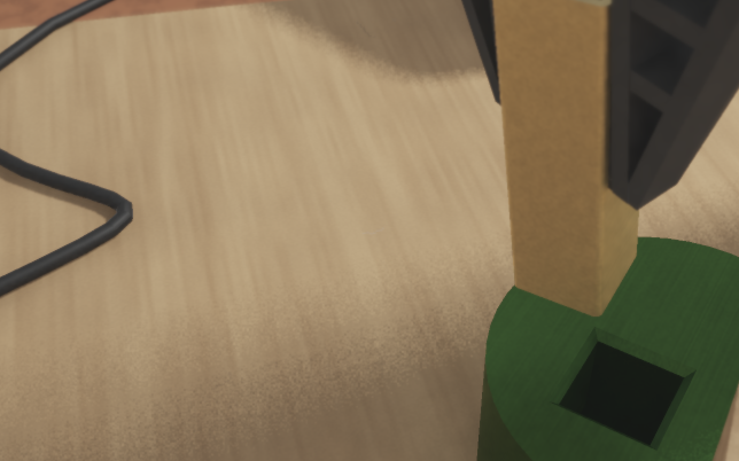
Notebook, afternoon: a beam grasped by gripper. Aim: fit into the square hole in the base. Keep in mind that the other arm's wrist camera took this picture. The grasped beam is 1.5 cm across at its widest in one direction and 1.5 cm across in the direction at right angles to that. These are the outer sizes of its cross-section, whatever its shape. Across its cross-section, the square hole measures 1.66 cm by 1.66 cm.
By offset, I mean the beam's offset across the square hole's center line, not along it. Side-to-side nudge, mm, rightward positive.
11.4 mm
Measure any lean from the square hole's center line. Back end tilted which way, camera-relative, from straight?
Toward the camera.
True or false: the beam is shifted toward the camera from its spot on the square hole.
False
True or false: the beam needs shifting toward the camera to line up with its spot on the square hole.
True
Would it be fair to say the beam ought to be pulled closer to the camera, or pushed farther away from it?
pulled
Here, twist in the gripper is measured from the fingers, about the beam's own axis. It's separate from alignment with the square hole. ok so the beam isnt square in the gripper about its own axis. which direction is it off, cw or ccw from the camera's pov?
ccw
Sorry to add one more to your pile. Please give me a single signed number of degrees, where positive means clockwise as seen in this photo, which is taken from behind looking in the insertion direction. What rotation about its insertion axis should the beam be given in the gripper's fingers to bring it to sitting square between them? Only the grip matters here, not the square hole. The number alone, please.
23.1
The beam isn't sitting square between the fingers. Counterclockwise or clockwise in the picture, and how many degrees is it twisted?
Counterclockwise, 23.1°
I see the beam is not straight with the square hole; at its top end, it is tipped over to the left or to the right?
It is tipped to the left.
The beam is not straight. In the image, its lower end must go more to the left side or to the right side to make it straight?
left
